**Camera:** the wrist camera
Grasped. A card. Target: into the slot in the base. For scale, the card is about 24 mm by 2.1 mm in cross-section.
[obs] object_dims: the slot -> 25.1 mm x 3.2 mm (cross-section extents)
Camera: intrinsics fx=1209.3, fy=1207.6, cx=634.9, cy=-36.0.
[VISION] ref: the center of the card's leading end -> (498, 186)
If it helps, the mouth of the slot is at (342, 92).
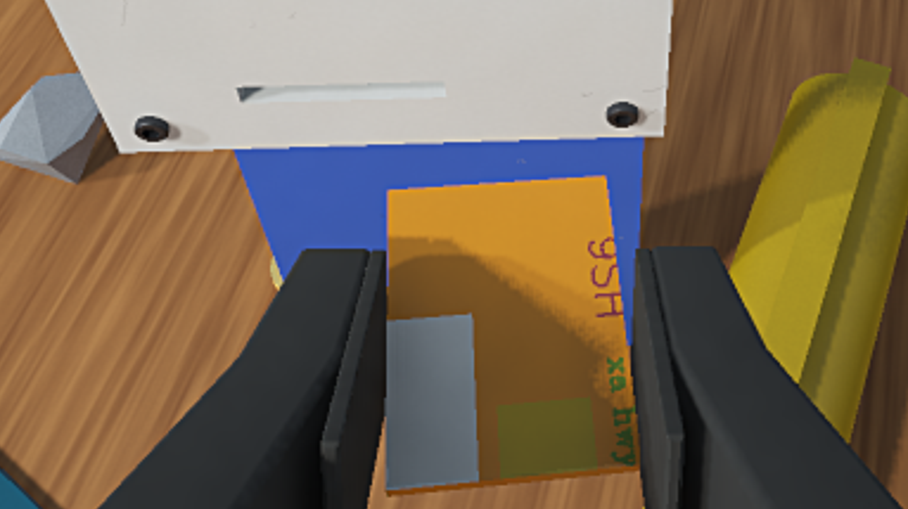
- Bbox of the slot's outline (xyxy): [235, 81, 446, 103]
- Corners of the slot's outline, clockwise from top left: (235, 87), (444, 81), (446, 97), (241, 103)
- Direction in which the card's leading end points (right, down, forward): [-0.12, -0.75, 0.65]

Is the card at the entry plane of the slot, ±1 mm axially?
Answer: No
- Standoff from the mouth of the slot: 17 mm
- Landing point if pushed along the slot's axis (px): (501, 68)
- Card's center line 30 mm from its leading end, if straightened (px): (490, 456)
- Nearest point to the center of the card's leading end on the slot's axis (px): (325, 210)

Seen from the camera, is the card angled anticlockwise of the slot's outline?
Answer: No

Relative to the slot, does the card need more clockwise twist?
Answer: No.

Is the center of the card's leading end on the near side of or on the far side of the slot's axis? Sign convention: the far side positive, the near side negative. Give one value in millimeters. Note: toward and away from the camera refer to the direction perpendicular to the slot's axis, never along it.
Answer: -7

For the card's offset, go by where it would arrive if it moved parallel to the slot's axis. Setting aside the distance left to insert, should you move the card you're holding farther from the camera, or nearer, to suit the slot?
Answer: Farther

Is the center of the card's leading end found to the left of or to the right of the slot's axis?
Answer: Right

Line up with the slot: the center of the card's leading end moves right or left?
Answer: Left

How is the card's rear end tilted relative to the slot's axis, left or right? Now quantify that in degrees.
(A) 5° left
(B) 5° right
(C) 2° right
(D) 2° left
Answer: B

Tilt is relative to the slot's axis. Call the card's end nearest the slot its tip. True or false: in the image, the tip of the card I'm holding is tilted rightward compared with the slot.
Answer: False

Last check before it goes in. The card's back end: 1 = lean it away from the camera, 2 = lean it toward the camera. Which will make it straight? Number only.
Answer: 2

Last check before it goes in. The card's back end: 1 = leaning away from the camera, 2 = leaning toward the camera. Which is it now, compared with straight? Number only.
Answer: 1
